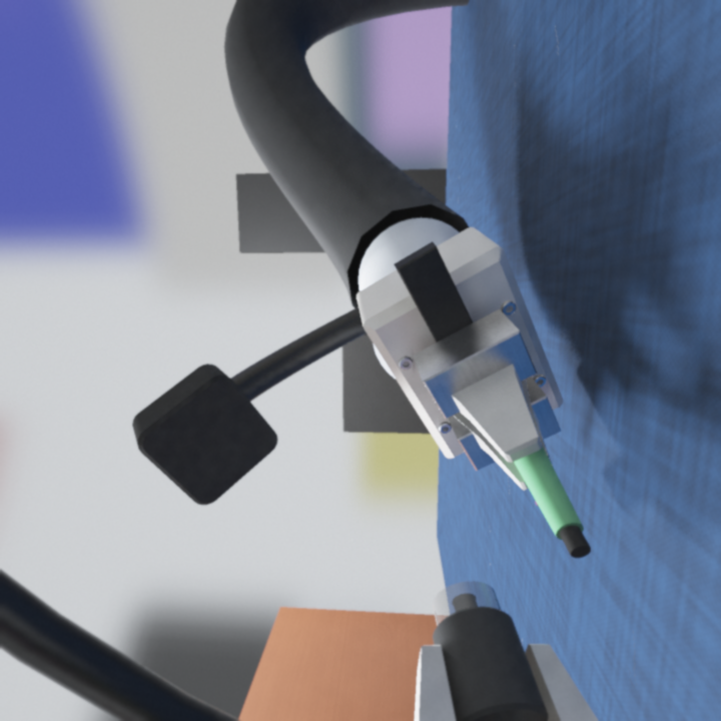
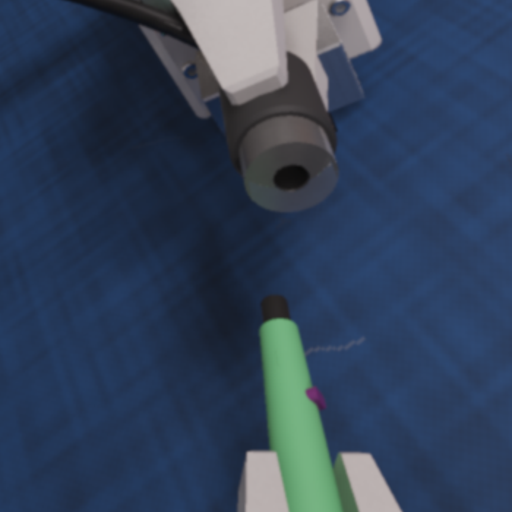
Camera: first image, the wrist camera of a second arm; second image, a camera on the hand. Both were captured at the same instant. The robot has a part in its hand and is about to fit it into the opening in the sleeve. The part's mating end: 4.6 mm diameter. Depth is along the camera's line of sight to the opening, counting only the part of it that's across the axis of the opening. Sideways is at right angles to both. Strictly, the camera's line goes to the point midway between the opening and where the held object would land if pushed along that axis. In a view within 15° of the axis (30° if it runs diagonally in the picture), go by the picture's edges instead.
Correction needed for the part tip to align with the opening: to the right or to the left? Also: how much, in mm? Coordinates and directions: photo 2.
right, 7.2 mm
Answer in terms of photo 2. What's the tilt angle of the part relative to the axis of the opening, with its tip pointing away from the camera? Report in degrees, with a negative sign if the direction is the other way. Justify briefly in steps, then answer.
Tip at [273, 302]
30 mm back along its center line: [307, 505]
If it were straight, that would be at [313, 502]
The difference has a component of 3.2 px further from the camera
At about 3.72 px/mm, that's 3.2 / 3.72 = 0.9 mm
Its back end leans asin(0.9 / 30) = 2° that way, so its tip points nearer to the camera
Answer: -2
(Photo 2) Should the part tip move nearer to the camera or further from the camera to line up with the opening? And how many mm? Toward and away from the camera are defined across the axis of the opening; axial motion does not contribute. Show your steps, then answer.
Photo 2: tip at [273, 302], opening at [291, 178]
Photo 1: tip at [580, 552], opening at [464, 600]
Let g be the gap along the axis, d the offset away from photo 2's camera, and s the offset to the right in photo 2
s ≈ -7.2 mm
In photo 2 it looks 19.2 mm out along the axis: 0.71 g + 0.71 d + 0.04 s = 19.2
In photo 1 it looks 26.9 mm across the axis (right is positive): 1.0 d - 0.07 s = 26.9
Solving: g = 1.1 mm, d = 26.4 mm
Answer: nearer, 26.4 mm
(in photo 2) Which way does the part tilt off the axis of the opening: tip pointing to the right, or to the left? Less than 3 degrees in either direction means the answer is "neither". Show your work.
Tip at [273, 302]
30 mm back along its center line: [307, 505]
If it were straight, that would be at [313, 502]
The difference has a component of 6.8 px to the left
At about 7.67 px/mm, that's 6.8 / 7.67 = 0.9 mm
Its back end leans asin(0.9 / 30) = 2° that way, so its tip points to the right
Answer: neither
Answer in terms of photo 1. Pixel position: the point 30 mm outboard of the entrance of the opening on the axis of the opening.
[434, 498]
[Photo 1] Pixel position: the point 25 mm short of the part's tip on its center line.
[535, 467]
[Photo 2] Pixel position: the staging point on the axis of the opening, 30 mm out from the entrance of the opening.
[345, 369]
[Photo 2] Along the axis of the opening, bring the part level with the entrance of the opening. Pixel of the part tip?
[272, 296]
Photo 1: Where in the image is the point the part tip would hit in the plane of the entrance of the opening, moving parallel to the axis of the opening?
[583, 556]
